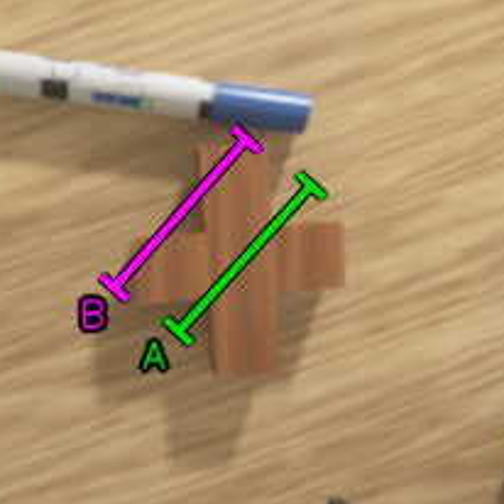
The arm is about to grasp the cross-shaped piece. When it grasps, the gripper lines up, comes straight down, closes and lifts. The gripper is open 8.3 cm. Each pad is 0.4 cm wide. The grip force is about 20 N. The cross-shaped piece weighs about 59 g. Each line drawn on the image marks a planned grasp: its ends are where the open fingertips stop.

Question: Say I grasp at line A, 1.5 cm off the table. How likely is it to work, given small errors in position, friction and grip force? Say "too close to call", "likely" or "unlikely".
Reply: likely
